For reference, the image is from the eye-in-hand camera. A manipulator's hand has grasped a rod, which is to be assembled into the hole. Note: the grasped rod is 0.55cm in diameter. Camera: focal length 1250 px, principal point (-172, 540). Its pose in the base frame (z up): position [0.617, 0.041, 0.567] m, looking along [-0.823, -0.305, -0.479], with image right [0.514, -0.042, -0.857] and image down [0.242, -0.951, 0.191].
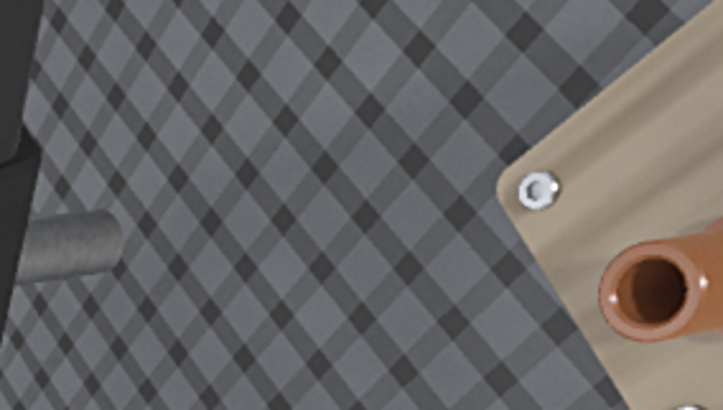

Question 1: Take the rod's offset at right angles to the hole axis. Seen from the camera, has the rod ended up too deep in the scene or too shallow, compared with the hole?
Too deep

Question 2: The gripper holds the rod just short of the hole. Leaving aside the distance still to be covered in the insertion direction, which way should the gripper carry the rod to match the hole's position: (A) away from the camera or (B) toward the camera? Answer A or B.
B

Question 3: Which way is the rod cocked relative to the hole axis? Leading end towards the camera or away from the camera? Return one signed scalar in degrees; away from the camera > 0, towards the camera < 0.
2

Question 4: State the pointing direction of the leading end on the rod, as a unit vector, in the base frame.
[-0.04, 0.02, -1.00]

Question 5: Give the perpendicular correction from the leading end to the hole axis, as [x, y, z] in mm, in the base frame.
[12.4, -9.9, 0.0]

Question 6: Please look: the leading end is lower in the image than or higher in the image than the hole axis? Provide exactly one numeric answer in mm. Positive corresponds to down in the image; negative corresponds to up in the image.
-12

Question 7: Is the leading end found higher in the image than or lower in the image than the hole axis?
Higher
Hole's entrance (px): (648, 292)
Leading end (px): (100, 241)
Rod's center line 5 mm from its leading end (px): (58, 247)
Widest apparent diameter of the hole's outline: 72 px
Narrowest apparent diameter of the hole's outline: 66 px
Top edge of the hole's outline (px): (647, 258)
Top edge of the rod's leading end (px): (96, 209)
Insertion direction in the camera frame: [0.86, -0.19, 0.48]
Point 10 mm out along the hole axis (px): (596, 301)
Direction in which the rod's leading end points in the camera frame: [0.83, -0.22, 0.51]
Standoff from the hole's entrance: 68 mm
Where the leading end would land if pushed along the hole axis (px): (548, 195)
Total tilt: 3°
